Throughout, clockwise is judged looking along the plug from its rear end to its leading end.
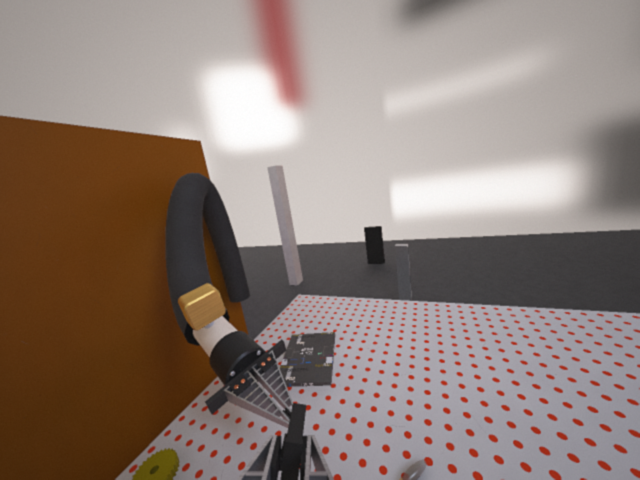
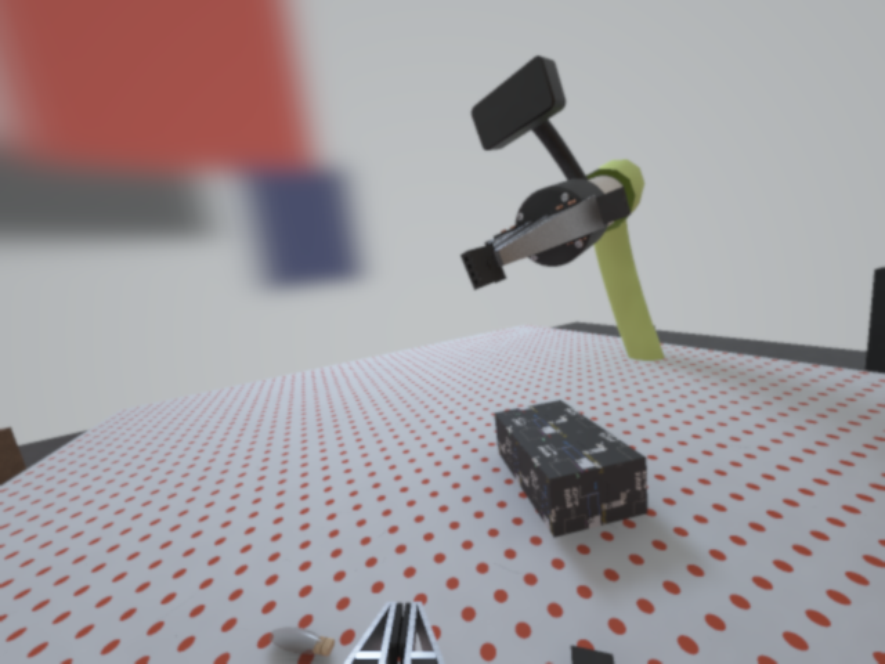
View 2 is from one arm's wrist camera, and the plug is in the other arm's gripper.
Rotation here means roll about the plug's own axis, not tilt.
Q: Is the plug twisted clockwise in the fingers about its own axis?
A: Yes
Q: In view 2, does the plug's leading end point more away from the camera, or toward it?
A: Toward
